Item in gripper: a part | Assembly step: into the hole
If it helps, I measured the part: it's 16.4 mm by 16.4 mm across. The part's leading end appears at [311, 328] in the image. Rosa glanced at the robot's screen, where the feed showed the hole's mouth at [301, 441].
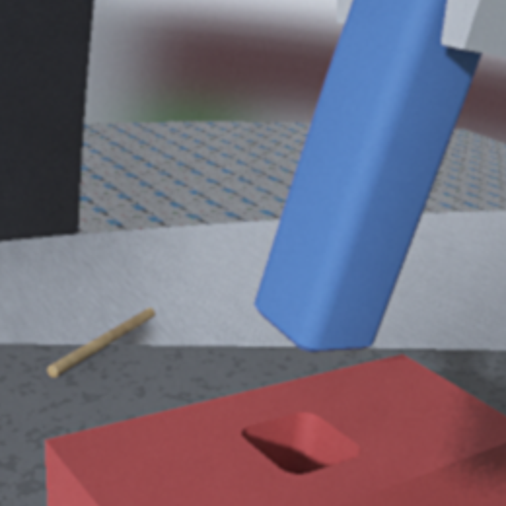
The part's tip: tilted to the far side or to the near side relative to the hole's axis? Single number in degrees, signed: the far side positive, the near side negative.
0

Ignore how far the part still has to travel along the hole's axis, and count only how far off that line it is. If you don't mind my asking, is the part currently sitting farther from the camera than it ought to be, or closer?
farther

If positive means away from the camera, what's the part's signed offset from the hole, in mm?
+2.1 mm
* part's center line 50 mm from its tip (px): [415, 31]
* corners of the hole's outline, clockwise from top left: [233, 429], [309, 409], [369, 453], [292, 478]
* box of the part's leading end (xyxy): [254, 308, 369, 352]
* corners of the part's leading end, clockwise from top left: [254, 309], [319, 308], [369, 348], [303, 352]
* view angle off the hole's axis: 59 deg
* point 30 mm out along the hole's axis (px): [325, 277]
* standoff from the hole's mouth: 20.1 mm
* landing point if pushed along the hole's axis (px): [296, 434]
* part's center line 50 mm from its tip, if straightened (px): [358, 17]
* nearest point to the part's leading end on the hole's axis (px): [316, 334]
